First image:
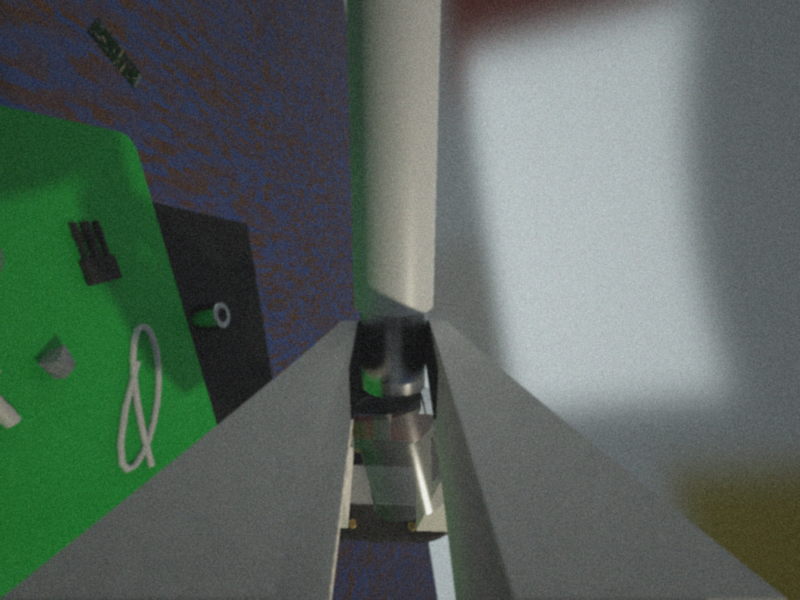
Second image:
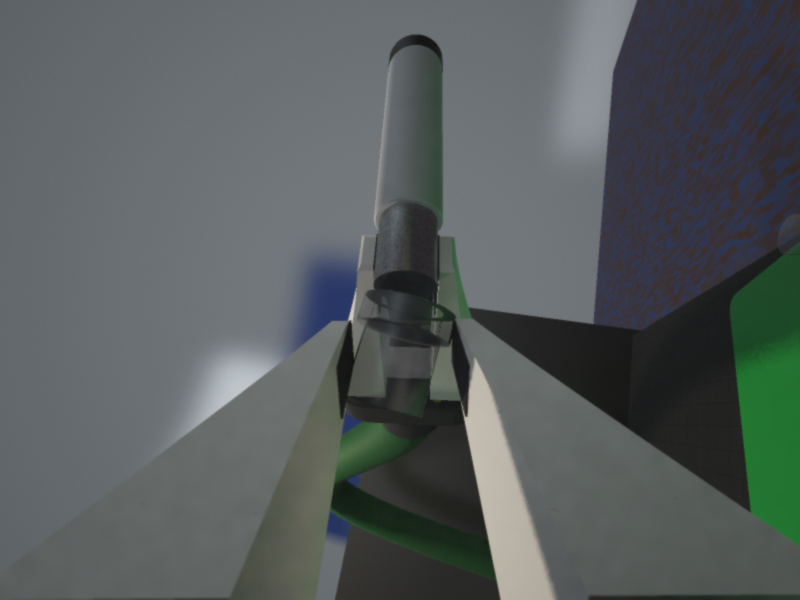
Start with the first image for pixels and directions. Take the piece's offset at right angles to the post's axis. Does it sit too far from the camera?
No.
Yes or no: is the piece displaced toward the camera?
Yes
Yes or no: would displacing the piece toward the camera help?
No
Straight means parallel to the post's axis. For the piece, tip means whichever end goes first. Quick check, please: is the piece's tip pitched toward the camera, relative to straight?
No
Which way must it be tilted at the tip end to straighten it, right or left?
right
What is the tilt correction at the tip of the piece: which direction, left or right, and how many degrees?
Right, 13.1°
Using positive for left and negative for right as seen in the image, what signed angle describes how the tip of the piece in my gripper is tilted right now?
13.1°
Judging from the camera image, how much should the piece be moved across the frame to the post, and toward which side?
1.9 mm toward the right
